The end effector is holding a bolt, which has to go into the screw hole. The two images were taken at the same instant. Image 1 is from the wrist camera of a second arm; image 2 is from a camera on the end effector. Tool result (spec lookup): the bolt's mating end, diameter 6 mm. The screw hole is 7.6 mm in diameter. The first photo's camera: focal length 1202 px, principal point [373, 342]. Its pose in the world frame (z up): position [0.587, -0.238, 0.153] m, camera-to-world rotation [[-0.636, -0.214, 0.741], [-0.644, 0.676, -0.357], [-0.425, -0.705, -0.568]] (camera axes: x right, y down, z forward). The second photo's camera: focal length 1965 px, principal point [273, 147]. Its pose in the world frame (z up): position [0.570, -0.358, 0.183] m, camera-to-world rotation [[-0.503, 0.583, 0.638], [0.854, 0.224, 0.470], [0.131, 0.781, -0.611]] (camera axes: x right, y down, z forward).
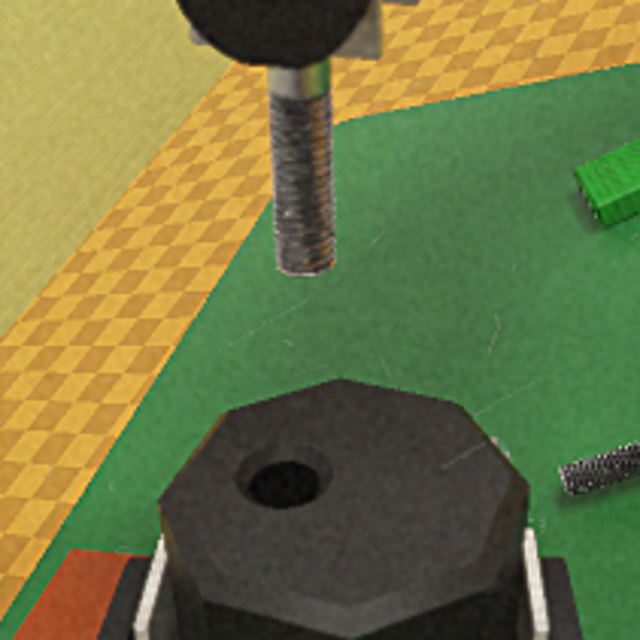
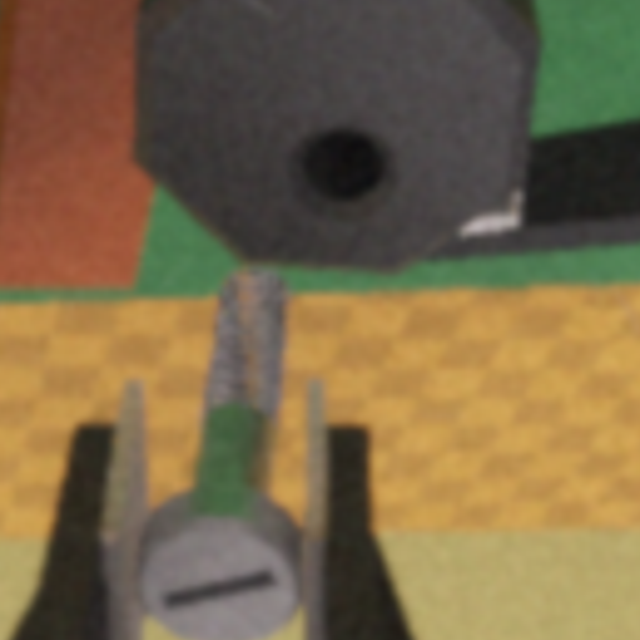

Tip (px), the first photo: [305, 263]
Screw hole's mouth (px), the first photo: [284, 475]
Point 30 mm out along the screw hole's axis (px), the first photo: [266, 226]
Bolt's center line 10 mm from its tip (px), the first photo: [302, 172]
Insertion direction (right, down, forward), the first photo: [0.01, 0.81, 0.58]
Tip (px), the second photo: [255, 296]
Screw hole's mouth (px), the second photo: [343, 174]
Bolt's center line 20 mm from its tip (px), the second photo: [236, 445]
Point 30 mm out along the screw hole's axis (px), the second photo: [339, 364]
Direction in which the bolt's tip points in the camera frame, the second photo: [0.06, -0.48, 0.88]
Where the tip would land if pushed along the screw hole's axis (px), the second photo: [267, 163]
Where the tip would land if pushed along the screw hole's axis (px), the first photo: [314, 435]

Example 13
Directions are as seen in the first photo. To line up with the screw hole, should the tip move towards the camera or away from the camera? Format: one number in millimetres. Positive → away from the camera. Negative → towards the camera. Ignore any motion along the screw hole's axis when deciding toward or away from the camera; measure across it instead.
-6.1

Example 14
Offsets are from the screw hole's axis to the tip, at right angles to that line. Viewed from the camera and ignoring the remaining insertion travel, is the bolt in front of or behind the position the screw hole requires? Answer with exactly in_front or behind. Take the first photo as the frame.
behind

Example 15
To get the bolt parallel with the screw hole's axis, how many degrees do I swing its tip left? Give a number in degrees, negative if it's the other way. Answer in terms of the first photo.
-1

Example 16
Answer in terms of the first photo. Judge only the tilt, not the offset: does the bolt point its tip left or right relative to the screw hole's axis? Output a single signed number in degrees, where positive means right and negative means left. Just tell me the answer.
-1

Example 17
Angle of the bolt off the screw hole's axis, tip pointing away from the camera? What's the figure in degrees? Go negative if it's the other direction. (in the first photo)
-1

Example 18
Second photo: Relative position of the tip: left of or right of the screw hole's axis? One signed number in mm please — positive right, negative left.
-7.0
